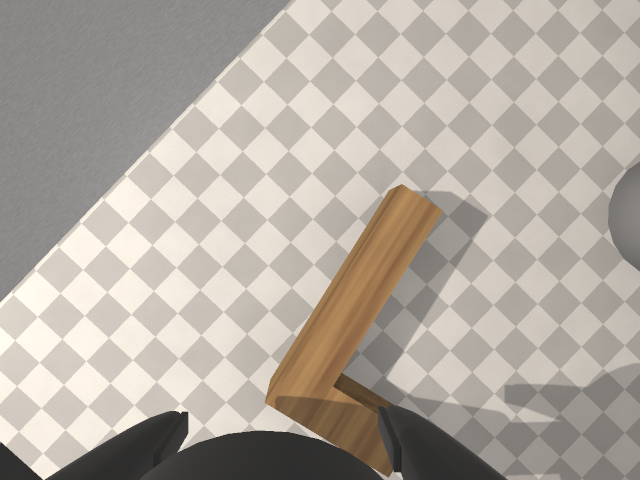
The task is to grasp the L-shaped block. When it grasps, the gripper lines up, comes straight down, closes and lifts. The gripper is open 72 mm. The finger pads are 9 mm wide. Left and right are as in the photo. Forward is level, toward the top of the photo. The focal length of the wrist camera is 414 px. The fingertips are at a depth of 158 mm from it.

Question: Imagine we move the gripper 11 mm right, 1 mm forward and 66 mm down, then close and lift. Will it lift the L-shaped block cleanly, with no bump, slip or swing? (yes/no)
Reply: yes
